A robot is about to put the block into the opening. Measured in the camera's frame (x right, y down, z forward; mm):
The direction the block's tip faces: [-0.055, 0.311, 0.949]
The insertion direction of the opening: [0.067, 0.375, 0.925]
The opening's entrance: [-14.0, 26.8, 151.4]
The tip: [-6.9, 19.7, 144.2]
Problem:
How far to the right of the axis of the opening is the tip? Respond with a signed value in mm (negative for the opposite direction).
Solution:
7.7

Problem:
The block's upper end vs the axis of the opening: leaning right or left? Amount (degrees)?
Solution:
7.0° right

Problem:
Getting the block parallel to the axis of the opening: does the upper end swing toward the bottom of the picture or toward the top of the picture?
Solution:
Up

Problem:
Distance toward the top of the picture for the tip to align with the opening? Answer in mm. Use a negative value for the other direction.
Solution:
-3.8
